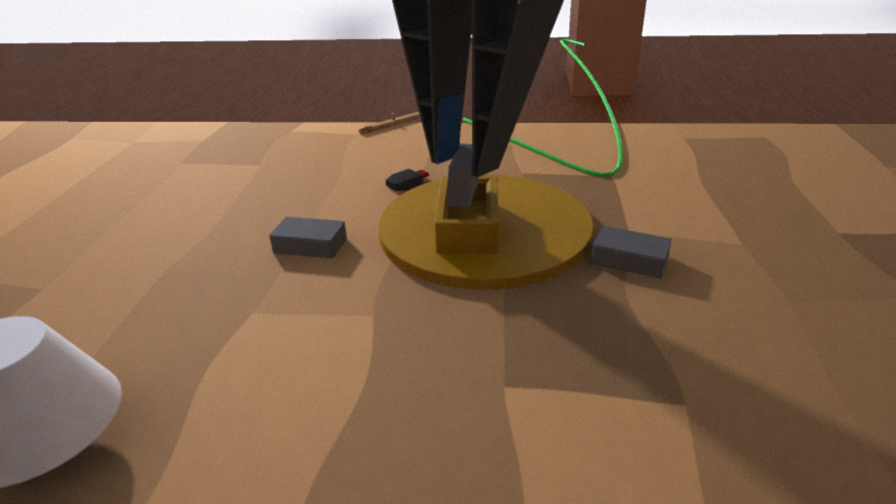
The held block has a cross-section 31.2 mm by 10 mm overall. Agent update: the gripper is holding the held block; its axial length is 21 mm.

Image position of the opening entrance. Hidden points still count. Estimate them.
(467, 197)
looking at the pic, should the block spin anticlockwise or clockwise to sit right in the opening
anticlockwise
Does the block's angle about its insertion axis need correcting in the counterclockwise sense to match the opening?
Yes.
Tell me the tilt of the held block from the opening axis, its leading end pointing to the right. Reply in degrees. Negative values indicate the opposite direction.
-4
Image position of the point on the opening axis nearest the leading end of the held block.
(467, 194)
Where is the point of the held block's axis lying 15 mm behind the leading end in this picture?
(464, 165)
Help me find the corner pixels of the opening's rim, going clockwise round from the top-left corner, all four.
(451, 180), (486, 180), (486, 217), (447, 217)
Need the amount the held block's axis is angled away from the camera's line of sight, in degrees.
67
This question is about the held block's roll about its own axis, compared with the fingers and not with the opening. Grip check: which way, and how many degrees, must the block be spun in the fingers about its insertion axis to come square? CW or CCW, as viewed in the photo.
CW 29°
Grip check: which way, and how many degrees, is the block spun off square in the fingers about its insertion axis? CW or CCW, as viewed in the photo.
CCW 29°
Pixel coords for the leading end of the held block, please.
(463, 195)
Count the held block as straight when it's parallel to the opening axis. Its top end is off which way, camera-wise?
Away from the camera.
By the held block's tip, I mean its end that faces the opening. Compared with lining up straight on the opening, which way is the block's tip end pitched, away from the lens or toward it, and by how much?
Toward the lens, 4°
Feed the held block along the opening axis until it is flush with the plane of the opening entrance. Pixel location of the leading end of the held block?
(463, 198)
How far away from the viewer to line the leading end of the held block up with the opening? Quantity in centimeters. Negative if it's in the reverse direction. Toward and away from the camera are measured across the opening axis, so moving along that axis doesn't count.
0.1
